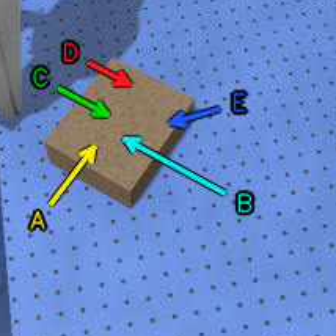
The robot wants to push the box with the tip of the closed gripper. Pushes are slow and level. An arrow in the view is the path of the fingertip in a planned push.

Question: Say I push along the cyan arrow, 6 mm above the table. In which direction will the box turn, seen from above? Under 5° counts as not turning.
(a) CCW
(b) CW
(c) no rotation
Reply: c
